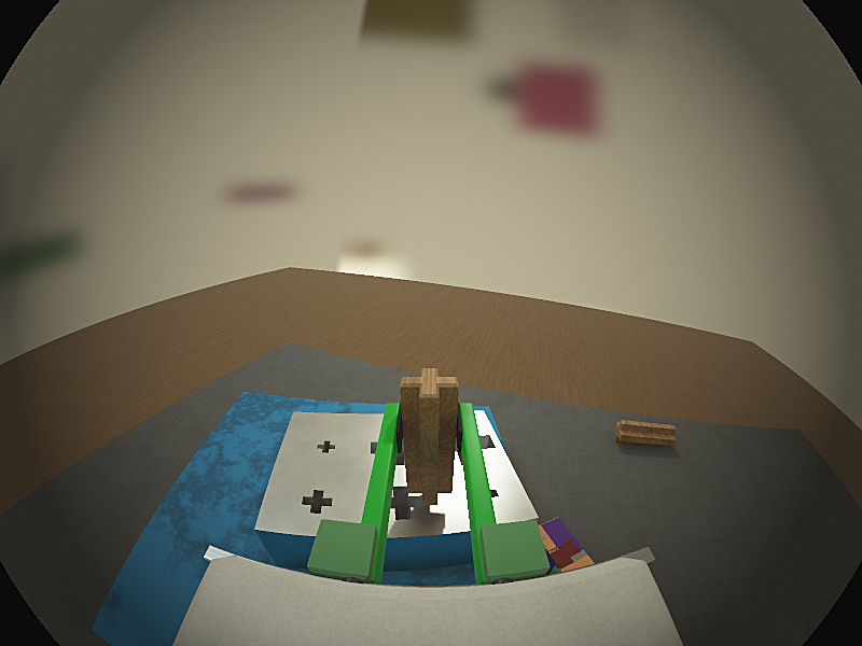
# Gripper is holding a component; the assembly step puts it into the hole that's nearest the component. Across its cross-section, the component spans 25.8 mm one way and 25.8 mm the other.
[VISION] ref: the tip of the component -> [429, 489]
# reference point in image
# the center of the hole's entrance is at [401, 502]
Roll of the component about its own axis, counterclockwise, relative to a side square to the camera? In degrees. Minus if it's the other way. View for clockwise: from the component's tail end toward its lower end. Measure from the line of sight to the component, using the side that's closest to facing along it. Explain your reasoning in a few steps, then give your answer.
Across its lower end, its midline runs from [409, 489] to [449, 489]
Square to the camera, that would run from [409, 489] to [449, 489]
So it's rolled about 0°
So: 0
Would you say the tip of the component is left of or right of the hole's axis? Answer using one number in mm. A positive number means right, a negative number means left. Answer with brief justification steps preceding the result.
Lower end at [429, 489], hole at [401, 502]
Gap along the axis ≈ 11.2 mm
Pushed straight in, it lands at [428, 500]
Its miss has a component of 26.6 px right
Scale that way ≈ 1.65 px/mm
Offset = 26.6 / 1.65 = 16.1 mm
So: 16.1
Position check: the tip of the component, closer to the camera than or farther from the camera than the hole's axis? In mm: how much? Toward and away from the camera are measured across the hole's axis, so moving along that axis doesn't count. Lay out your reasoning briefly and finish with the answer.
Lower end at [429, 489], hole at [401, 502]
Gap along the axis ≈ 11.2 mm
Pushed straight in, it lands at [428, 500]
Its miss has a component of 3.0 px farther from the camera
Scale that way ≈ 1.23 px/mm
Offset = 3.0 / 1.23 = 2.4 mm
So: Farther, 2.4 mm
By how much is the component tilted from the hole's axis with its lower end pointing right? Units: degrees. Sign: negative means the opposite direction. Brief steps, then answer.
Lower end at [429, 489]
50 mm back along its center line: [429, 426]
If it were straight, that would be at [436, 425]
The difference has a component of 6.7 px left
At about 2.02 px/mm, that's 6.7 / 2.02 = 3.3 mm
Its tail end leans asin(3.3 / 50) = 4° that way, so its lower end points right
So: 4
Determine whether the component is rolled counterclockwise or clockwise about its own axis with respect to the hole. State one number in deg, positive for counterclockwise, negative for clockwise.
-9
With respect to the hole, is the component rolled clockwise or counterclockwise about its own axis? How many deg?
Clockwise, 9 deg
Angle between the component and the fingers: 90 deg
